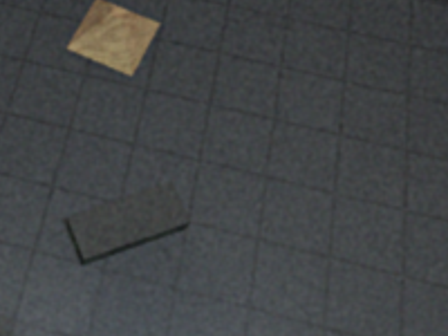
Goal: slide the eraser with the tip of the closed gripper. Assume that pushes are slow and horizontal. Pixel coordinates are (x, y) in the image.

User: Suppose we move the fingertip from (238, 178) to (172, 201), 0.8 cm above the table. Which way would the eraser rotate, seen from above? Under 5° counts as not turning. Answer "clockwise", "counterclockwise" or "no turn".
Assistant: no turn
